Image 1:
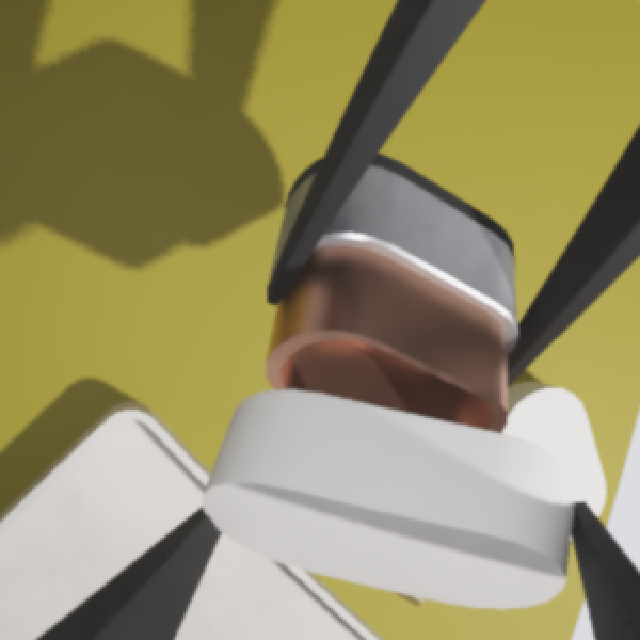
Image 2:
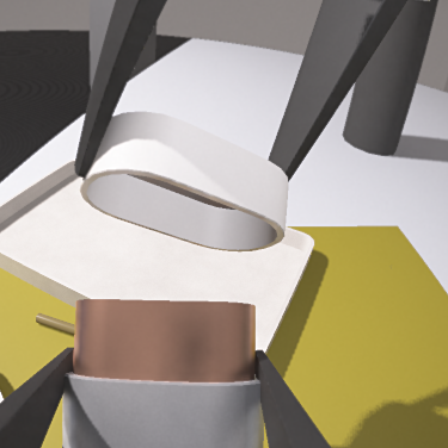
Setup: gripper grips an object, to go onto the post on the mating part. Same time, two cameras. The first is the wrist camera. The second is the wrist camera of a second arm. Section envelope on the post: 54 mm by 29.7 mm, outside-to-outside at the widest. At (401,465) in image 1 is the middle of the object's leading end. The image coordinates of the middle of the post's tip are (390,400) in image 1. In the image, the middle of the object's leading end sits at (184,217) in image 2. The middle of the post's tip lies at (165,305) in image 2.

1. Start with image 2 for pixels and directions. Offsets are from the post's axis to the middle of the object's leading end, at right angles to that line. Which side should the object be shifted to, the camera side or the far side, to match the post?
The far side, 15.3 mm.
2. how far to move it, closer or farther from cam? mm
farther, 15.3 mm
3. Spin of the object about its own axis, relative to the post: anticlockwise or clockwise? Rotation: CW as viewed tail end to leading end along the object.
anticlockwise
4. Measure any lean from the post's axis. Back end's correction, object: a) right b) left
b
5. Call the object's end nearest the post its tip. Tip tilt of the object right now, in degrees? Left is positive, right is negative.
+8°
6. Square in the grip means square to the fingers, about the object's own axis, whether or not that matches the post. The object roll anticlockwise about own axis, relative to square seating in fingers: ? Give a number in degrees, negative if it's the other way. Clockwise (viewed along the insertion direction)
-9
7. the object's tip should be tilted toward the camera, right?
no
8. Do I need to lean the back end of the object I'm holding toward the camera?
Yes.
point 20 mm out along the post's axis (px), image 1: (383,487)
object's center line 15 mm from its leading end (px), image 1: (382,544)
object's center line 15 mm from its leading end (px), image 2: (192,171)
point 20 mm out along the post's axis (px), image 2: (167,241)
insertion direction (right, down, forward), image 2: [-0.02, 0.97, -0.23]
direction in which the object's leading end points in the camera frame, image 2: [-0.15, 0.94, -0.31]
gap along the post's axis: 23.1 mm
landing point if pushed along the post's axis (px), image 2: (182,300)
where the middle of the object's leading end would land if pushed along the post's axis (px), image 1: (408,356)
